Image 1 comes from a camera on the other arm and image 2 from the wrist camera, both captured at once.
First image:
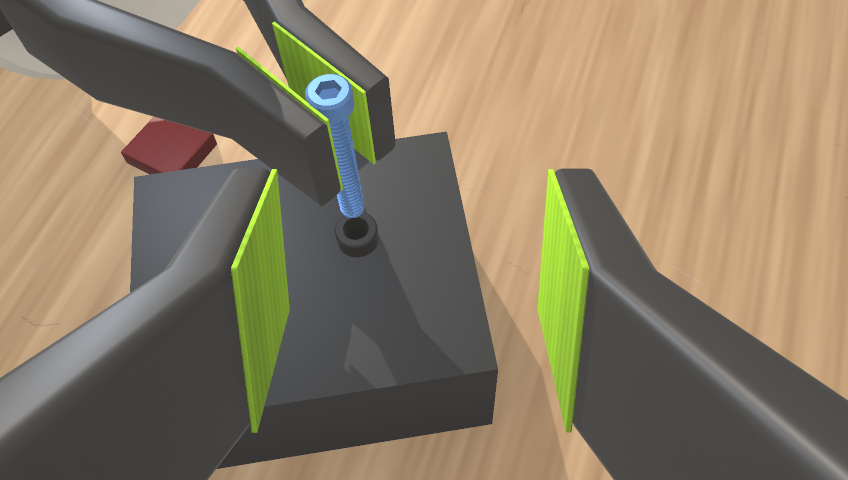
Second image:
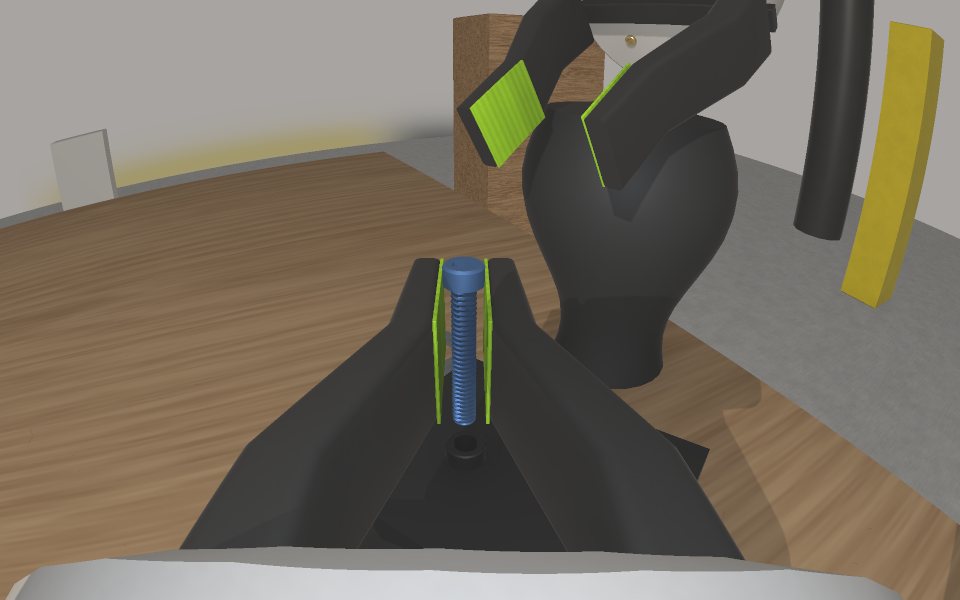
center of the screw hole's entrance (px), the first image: (355, 228)
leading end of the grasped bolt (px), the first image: (352, 208)
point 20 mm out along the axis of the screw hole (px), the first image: (346, 182)
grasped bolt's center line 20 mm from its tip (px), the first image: (342, 159)
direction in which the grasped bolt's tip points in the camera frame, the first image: [0.04, 0.51, 0.86]
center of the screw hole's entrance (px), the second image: (465, 443)
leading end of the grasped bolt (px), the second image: (464, 418)
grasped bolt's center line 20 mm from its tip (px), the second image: (464, 353)
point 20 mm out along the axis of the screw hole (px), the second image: (465, 383)
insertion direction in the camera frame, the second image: [0.00, 0.88, 0.47]
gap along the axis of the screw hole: 8.8 mm
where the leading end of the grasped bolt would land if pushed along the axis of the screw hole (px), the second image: (464, 443)
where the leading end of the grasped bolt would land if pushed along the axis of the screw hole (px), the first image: (356, 227)

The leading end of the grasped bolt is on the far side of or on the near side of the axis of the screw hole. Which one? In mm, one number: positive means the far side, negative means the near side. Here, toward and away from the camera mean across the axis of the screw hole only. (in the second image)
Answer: -0.1

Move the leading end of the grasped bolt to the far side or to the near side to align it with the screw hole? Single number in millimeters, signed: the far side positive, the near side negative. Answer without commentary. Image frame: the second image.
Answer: 0.1

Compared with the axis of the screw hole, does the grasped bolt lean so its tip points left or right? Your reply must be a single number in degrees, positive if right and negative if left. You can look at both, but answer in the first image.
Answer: 0.0

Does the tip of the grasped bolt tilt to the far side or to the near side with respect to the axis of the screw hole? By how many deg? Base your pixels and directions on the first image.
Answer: 0.2° to the far side

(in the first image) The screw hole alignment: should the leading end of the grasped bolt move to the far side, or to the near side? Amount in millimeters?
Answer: 0.2 mm to the near side

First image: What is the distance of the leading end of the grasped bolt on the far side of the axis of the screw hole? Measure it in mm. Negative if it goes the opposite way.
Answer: 0.2
